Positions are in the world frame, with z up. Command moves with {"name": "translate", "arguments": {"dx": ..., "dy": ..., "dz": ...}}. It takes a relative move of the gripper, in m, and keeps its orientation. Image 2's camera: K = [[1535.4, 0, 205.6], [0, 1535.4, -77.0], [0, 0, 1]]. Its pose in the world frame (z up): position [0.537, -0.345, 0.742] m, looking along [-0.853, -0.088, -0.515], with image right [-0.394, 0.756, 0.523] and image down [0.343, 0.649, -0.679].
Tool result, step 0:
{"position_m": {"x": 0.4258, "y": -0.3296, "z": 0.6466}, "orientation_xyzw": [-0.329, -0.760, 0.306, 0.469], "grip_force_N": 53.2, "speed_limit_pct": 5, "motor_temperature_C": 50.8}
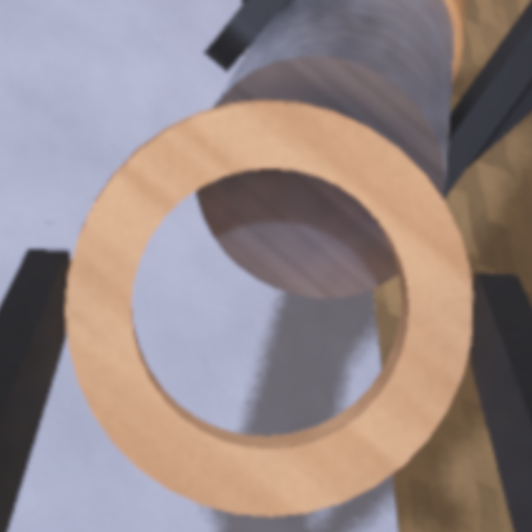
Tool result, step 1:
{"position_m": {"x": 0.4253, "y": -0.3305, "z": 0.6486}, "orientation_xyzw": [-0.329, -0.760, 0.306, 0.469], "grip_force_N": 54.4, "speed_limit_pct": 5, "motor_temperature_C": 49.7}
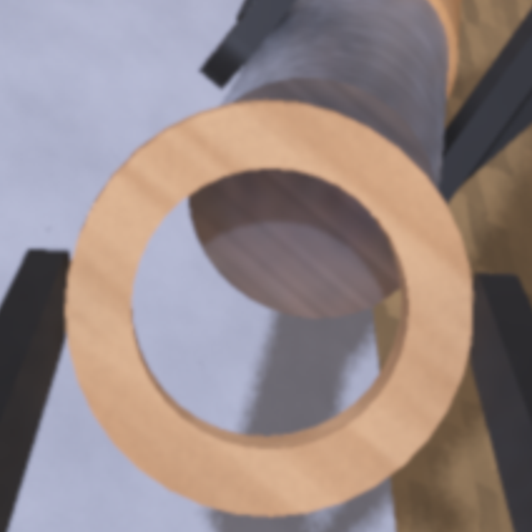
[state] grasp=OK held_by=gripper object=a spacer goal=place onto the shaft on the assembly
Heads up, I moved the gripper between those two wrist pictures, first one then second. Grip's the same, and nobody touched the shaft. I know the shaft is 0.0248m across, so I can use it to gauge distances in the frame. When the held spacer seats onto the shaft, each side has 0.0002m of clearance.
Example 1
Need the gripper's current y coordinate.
-0.3305 m
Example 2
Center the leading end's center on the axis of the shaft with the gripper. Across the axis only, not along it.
{"name": "translate", "arguments": {"dx": -0.0019, "dy": -0.0017, "dz": 0.0065}}
